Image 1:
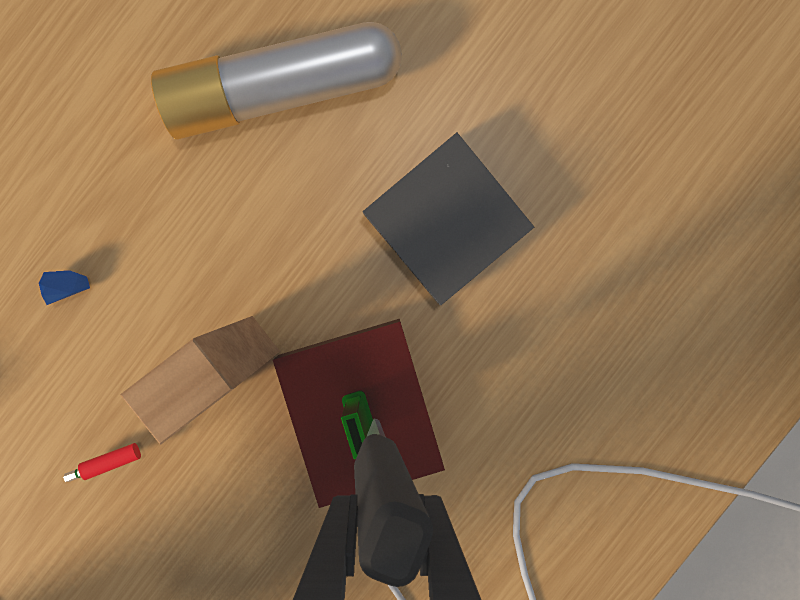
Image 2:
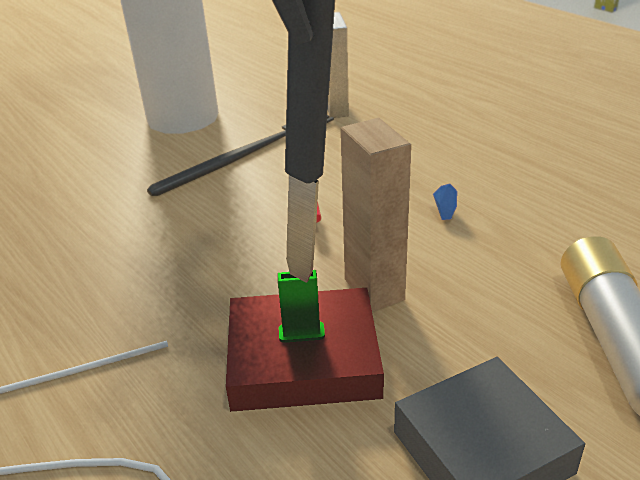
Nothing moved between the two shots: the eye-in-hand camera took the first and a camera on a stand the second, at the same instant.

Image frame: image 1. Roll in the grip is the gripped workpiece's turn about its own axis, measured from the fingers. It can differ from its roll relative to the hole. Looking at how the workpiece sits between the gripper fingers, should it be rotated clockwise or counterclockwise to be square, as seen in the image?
Counterclockwise

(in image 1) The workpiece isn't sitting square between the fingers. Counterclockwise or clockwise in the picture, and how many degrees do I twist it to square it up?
Counterclockwise, 21.9°

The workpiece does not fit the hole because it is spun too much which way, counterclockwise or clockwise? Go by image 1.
clockwise

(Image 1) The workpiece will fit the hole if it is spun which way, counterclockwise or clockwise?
counterclockwise

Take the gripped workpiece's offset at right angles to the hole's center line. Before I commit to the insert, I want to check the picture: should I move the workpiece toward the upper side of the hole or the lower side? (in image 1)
Move it toward the lower side in the picture.

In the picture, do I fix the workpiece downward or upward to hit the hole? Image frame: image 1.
Fix it downward in the picture.

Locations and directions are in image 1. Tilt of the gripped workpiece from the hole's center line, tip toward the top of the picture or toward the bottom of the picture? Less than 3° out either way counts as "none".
down

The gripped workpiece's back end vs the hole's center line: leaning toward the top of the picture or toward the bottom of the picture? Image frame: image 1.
up

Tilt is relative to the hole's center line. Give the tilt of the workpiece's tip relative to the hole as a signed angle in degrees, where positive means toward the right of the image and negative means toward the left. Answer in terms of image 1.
-3.5°

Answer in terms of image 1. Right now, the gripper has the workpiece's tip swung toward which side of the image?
Left
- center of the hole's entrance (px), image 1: (355, 436)
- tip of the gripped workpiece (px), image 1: (369, 432)
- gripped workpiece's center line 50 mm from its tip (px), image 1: (374, 454)
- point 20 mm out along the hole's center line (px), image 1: (352, 450)
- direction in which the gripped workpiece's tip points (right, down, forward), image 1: [-0.08, 0.06, 1.00]
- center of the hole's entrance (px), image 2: (297, 275)
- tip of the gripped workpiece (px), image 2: (298, 277)
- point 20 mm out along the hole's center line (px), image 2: (294, 239)
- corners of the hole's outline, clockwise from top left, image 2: (281, 274), (312, 271), (313, 276), (281, 278)
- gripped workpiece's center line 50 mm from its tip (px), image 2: (303, 187)
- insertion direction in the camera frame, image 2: [0.04, 0.80, 0.59]
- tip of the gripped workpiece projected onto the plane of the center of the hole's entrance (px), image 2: (299, 283)
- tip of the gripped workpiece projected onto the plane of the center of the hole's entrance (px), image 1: (369, 429)
